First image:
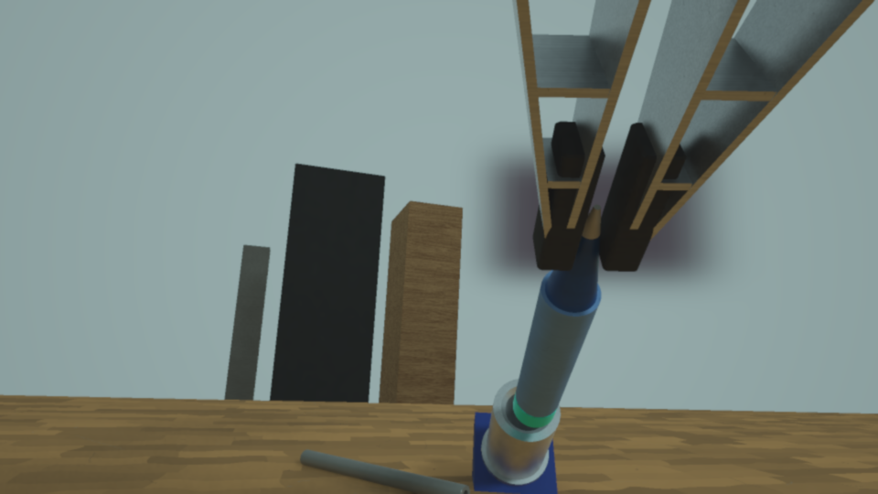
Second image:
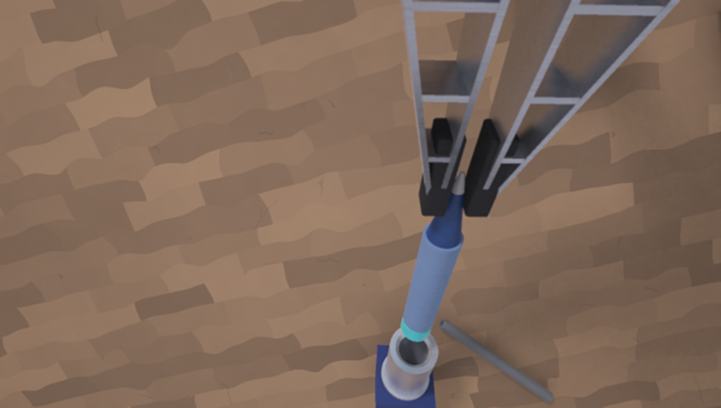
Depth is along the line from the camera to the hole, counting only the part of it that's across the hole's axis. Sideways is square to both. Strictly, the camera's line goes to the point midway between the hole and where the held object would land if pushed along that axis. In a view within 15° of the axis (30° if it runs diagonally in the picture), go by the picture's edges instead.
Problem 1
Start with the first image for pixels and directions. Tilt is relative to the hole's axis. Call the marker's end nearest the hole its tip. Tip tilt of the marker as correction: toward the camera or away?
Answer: As correction, the tip should be tilted 3° toward the camera.
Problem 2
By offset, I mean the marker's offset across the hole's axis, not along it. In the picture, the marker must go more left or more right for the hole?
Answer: More left
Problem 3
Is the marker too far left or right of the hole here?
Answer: right
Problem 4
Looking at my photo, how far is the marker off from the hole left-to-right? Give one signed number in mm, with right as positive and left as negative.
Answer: +2 mm
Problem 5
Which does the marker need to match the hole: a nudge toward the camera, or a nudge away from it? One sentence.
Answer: It needs a nudge away from the camera.
